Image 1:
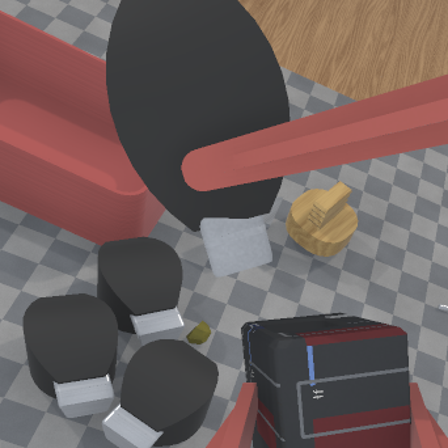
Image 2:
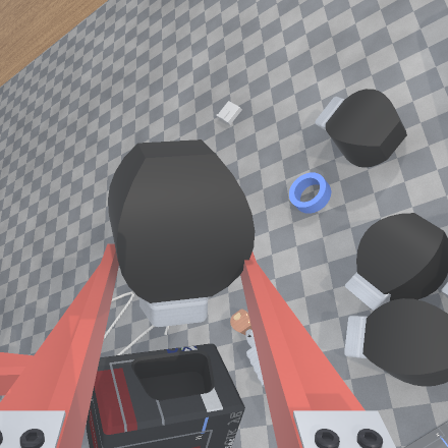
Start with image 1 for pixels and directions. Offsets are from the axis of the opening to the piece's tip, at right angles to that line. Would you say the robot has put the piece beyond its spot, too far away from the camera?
No

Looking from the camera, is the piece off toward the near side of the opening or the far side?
Near side

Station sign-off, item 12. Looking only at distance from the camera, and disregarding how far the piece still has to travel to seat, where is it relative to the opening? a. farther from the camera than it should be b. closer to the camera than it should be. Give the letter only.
b

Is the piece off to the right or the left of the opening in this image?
The left

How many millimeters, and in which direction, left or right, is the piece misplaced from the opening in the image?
15.5 mm, left

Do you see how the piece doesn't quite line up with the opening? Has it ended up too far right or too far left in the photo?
It's ended up too far left.

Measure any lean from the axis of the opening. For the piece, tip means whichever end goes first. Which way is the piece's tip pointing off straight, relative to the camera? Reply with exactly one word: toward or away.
away

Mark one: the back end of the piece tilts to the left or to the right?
left

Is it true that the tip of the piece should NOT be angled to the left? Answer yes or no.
no

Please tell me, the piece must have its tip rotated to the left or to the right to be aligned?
To the left.
